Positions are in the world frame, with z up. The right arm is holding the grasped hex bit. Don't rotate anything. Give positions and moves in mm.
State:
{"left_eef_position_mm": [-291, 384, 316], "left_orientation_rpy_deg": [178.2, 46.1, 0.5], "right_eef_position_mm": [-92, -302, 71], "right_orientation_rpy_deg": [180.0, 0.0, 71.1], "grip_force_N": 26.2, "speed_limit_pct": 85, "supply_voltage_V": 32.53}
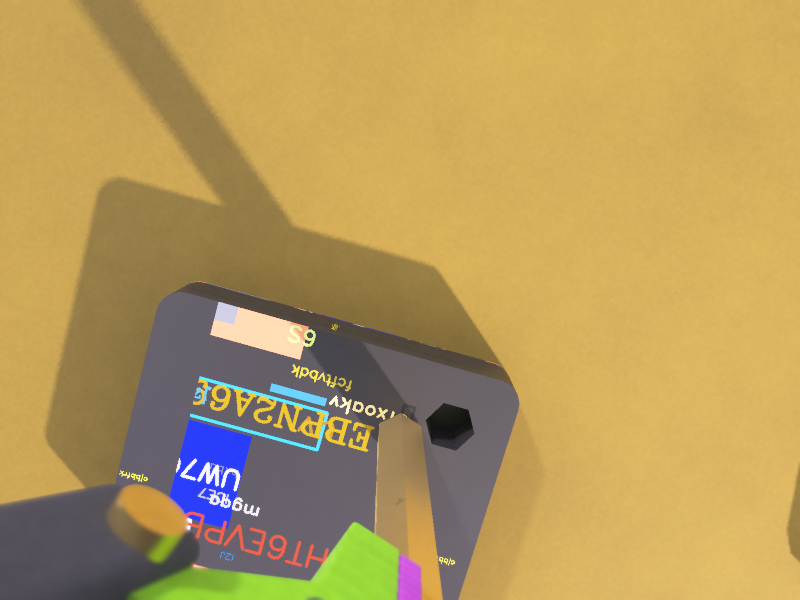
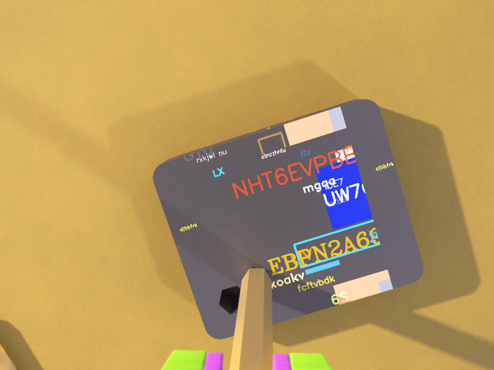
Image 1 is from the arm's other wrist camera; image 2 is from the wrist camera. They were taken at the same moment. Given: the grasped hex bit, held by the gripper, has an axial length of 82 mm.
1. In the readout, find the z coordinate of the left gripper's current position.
316
